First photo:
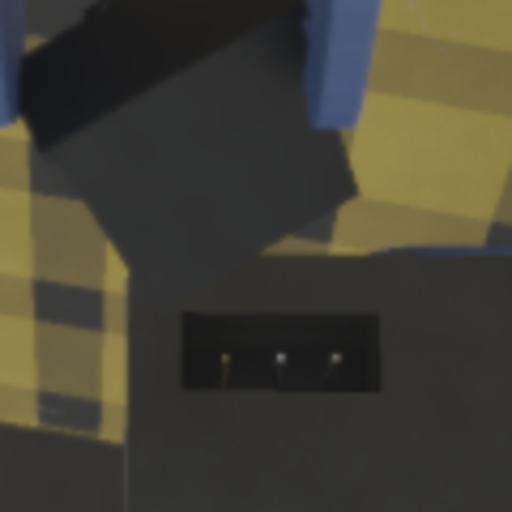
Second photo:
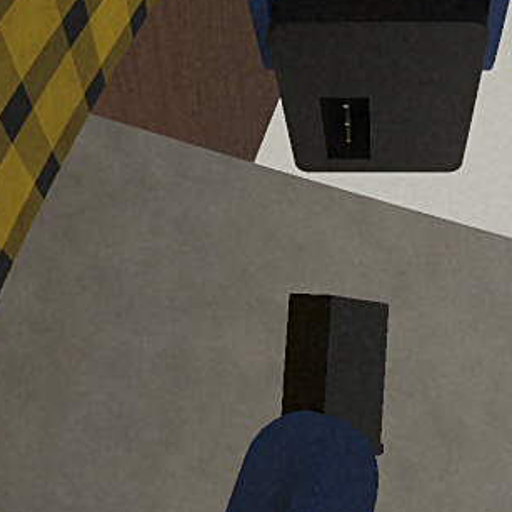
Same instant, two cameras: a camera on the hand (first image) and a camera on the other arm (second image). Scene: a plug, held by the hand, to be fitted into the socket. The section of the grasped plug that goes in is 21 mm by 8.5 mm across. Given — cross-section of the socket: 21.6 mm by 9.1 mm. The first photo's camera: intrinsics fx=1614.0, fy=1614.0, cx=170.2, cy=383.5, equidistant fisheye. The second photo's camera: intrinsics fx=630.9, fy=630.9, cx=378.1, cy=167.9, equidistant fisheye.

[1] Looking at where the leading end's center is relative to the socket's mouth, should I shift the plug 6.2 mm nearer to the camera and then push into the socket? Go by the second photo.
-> Not yet. Swing the plug's rear end 2° to the right and 16° nearer to the camera, pivoting on its leading end. Twist it 27° clockwise, as seen from its rear end. Then make that move, and slide it straight in.

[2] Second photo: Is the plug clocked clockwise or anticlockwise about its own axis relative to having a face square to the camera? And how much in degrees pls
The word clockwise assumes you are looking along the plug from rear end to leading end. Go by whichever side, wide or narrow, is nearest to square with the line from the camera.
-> 31° anticlockwise

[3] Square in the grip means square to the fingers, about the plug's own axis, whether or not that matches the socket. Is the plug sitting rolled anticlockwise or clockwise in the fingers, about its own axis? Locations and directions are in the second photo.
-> Anticlockwise
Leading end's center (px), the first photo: (237, 220)
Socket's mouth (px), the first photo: (281, 351)
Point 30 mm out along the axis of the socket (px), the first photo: (304, 235)
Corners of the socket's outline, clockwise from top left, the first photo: (182, 312), (378, 313), (382, 391), (182, 391)
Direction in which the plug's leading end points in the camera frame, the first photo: [0.26, 0.38, 0.89]
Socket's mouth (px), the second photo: (346, 130)
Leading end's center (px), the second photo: (342, 298)
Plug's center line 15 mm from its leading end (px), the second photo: (336, 380)
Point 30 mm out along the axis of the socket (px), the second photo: (342, 275)
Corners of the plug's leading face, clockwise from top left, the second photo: (289, 292), (331, 294), (389, 303), (350, 302)
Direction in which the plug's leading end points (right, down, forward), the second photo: [0.06, -0.97, 0.26]
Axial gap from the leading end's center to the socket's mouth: 32.2 mm
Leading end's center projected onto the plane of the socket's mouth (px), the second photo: (346, 147)
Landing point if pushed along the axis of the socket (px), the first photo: (224, 348)

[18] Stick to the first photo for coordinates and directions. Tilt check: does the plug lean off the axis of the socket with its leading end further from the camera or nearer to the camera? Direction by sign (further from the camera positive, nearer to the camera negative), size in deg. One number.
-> -1
